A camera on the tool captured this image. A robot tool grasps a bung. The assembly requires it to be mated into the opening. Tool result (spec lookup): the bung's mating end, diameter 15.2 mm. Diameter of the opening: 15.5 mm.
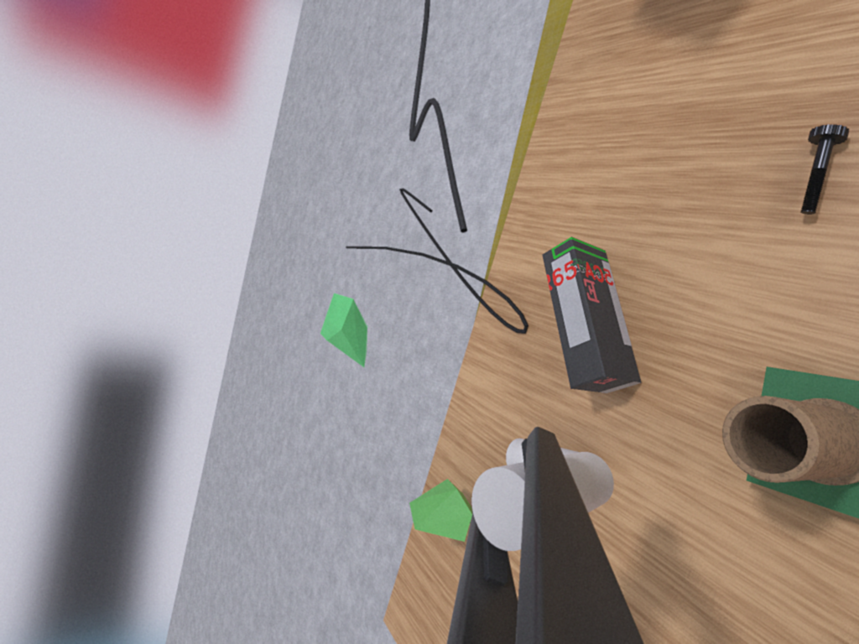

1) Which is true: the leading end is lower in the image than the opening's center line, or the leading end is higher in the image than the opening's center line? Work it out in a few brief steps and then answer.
Leading end at [587, 479], opening at [766, 438]
Gap along the axis ≈ 17.1 mm
Pushed straight in, it lands at [625, 477]
Its miss has a component of 36.8 px down in the image
Scale that way ≈ 4.15 px/mm
Offset = 36.8 / 4.15 = 8.9 mm
So: Lower
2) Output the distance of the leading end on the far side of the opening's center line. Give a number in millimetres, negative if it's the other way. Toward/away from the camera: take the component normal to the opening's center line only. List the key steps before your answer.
Leading end at [587, 479], opening at [766, 438]
Gap along the axis ≈ 17.1 mm
Pushed straight in, it lands at [625, 477]
Its miss has a component of 145.5 px away from the camera
Scale that way ≈ 3.95 px/mm
Offset = 145.5 / 3.95 = 36.8 mm
So: 36.8
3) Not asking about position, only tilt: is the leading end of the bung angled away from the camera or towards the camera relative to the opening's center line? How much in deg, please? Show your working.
Leading end at [587, 479]
30 mm back along its center line: [524, 500]
If it were straight, that would be at [505, 483]
The difference has a component of 16.2 px towards the camera
At about 3.32 px/mm, that's 16.2 / 3.32 = 4.9 mm
Its rear end leans asin(4.9 / 30) = 9° that way, so its leading end points away from the camera
So: 9° away
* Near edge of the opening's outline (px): [806, 436]
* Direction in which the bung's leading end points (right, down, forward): [0.69, 0.09, 0.72]
